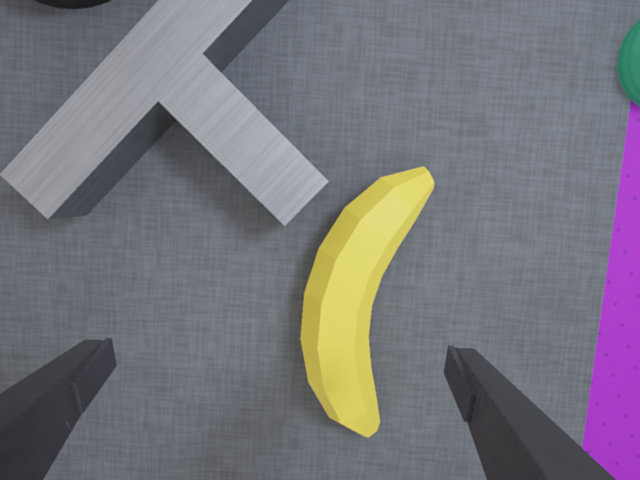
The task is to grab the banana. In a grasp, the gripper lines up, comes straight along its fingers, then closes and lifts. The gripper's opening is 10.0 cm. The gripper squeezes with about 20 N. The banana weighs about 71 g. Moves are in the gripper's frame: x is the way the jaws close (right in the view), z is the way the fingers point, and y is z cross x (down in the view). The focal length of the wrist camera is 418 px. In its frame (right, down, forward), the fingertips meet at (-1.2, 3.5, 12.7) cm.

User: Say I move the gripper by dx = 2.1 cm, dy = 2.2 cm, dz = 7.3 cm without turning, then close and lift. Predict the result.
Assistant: It's held firmly, and lifts cleanly.

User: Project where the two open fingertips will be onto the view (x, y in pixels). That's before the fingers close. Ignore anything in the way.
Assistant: (234, 297) and (440, 302)

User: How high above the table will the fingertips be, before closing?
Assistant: 1.0 cm

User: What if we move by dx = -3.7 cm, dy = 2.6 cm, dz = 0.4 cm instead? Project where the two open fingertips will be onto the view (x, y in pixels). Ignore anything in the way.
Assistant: (20, 407) and (321, 414)

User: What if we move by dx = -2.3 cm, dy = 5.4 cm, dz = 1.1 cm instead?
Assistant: (89, 453) and (357, 458)

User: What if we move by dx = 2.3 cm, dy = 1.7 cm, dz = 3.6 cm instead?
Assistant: (220, 333) and (470, 339)

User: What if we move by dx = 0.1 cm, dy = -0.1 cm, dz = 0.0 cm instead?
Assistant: (119, 349) and (450, 356)
